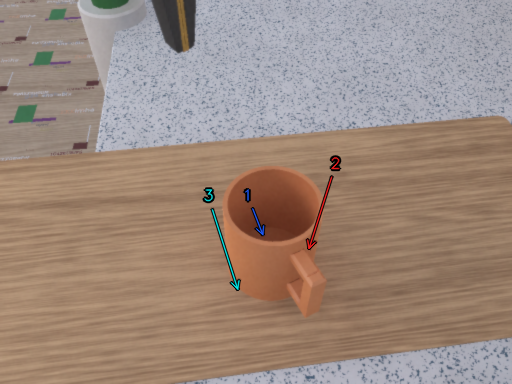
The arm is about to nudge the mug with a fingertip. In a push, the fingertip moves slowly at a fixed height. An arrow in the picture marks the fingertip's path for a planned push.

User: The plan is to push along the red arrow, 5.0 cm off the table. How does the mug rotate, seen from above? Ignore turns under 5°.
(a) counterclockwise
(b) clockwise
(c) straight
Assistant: b
